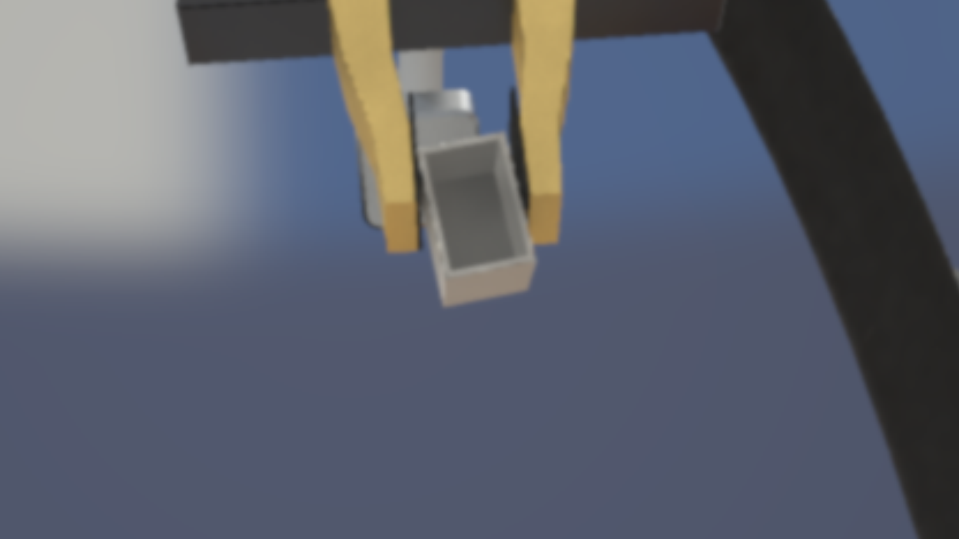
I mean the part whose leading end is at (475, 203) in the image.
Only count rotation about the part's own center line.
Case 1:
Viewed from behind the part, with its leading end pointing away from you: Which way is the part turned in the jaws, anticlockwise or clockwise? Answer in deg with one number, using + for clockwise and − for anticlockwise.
9
